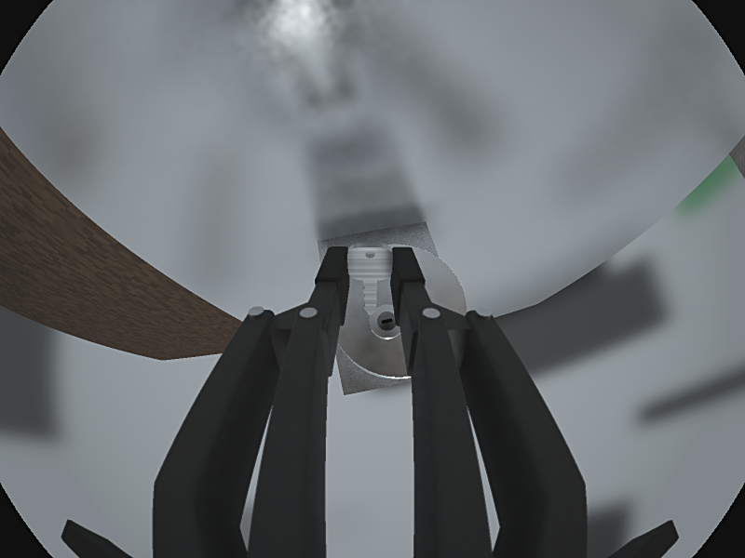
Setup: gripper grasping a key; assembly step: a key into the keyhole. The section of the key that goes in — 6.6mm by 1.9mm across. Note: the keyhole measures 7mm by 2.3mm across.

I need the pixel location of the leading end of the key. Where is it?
[369, 313]

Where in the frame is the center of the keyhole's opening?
[387, 321]

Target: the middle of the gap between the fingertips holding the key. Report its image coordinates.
[370, 267]

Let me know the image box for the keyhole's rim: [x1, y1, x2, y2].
[381, 318, 392, 323]

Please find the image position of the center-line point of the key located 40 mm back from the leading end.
[370, 257]

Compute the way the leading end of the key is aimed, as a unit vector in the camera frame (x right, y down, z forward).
[-0.01, 0.69, 0.72]

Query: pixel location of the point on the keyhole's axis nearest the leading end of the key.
[389, 310]

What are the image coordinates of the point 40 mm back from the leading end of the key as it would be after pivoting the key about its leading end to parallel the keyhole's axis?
[369, 287]

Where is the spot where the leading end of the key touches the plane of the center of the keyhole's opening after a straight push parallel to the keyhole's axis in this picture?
[369, 323]

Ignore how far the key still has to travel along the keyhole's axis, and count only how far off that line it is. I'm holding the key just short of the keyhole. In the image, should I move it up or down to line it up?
up

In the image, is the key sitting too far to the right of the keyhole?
No

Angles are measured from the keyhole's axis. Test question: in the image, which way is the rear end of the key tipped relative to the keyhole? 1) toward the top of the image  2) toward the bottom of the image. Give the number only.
1

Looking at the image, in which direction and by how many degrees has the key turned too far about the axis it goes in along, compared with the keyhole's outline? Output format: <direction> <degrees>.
clockwise 12

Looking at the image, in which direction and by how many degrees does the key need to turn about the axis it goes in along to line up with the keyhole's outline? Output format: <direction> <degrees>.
counterclockwise 12
